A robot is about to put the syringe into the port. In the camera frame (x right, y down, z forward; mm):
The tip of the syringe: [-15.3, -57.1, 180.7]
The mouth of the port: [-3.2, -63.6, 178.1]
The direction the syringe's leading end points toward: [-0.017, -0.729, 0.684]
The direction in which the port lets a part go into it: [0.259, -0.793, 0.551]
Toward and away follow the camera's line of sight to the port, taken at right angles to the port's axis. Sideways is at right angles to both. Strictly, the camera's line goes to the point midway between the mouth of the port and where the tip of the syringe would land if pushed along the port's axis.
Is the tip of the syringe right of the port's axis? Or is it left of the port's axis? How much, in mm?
7.5 mm left
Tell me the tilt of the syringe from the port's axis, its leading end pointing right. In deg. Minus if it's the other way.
-11.1
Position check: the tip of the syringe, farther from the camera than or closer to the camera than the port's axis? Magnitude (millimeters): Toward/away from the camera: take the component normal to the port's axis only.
9.5 mm farther
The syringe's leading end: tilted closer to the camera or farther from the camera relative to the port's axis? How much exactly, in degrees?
14.2° farther
